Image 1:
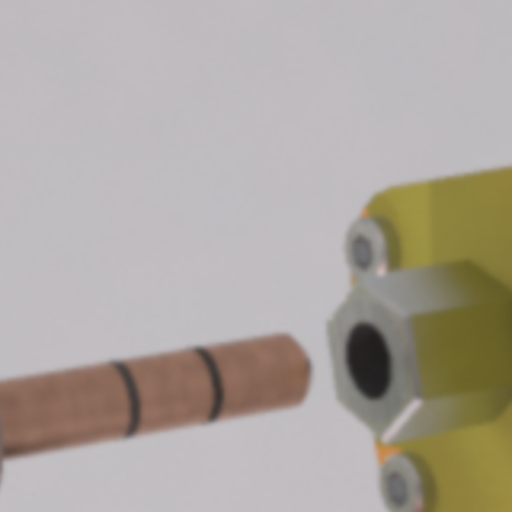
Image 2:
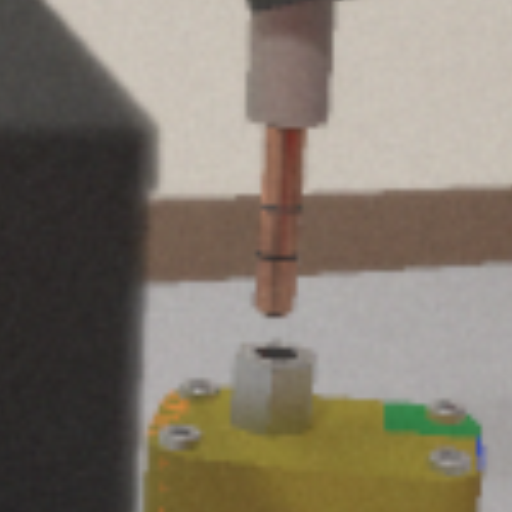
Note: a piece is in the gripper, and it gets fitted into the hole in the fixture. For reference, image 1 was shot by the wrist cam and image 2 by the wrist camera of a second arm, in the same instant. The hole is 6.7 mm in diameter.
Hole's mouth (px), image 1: (369, 360)
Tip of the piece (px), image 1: (297, 368)
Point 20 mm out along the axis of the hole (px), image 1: (158, 398)
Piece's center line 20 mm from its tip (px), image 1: (82, 406)
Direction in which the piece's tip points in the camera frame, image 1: [0.92, -0.14, 0.36]
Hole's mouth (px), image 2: (276, 353)
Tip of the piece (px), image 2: (273, 313)
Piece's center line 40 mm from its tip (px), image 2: (290, 53)
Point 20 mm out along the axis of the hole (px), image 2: (285, 228)
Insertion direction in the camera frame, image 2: [-0.03, 0.99, 0.17]
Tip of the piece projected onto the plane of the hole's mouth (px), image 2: (270, 352)
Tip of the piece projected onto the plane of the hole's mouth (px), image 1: (362, 356)
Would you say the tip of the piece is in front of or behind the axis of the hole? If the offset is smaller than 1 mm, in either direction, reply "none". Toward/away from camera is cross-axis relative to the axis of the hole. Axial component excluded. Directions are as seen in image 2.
none
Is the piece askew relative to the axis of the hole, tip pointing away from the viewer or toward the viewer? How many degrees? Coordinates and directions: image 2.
0°
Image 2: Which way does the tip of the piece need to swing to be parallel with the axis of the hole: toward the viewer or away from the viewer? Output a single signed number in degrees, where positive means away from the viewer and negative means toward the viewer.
0
